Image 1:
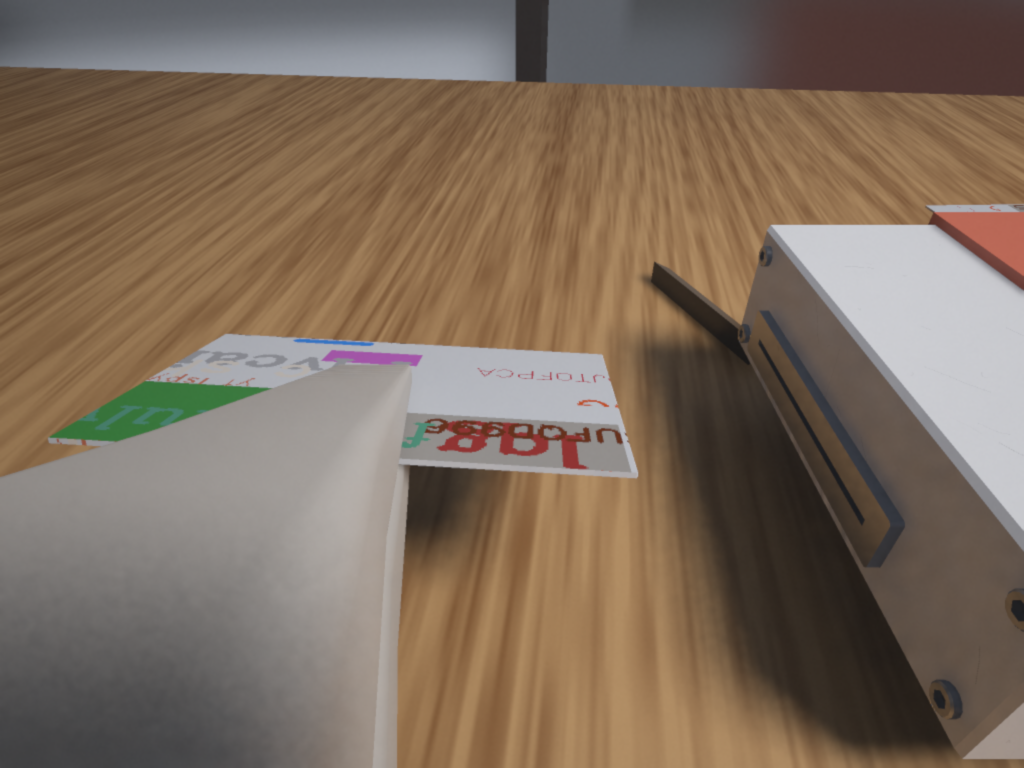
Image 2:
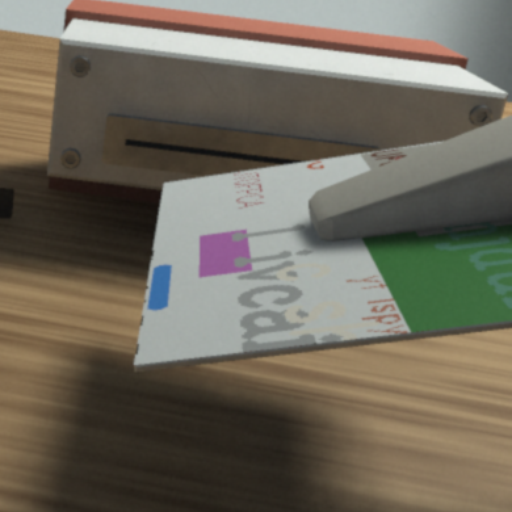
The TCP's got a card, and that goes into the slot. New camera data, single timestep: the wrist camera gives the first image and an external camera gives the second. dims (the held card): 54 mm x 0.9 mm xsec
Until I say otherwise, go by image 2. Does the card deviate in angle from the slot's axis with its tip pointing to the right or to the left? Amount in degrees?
right, 3°
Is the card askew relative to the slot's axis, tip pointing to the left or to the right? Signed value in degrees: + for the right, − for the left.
3
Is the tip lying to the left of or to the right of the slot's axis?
right
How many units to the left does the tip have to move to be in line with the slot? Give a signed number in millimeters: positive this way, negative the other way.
8
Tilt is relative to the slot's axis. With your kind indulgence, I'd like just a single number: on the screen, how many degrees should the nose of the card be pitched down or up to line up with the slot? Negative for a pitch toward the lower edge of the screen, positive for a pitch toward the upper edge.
+2°
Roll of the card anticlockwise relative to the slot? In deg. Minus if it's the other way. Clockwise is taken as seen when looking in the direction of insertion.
17
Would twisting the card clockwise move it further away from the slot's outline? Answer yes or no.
No
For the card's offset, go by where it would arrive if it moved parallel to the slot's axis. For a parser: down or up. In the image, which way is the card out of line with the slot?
up
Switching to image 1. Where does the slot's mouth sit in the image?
(802, 416)
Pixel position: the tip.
(616, 402)
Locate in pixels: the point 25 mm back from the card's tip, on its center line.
(480, 394)
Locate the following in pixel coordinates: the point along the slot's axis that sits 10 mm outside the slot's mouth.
(752, 416)
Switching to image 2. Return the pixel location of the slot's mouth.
(239, 156)
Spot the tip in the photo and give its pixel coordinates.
(302, 164)
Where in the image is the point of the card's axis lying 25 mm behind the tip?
(316, 197)
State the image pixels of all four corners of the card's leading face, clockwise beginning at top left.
(170, 181), (439, 141), (439, 146), (171, 186)
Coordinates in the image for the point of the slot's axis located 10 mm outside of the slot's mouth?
(243, 167)
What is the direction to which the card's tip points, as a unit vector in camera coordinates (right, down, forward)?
[0.11, -0.35, 0.93]
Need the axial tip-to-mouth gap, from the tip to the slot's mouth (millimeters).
40 mm
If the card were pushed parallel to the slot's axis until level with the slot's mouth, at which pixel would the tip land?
(277, 120)
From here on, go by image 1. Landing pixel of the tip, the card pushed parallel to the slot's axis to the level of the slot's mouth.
(831, 402)
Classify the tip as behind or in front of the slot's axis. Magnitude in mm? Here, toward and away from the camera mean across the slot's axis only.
in front, 12 mm
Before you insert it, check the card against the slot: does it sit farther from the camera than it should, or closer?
Closer
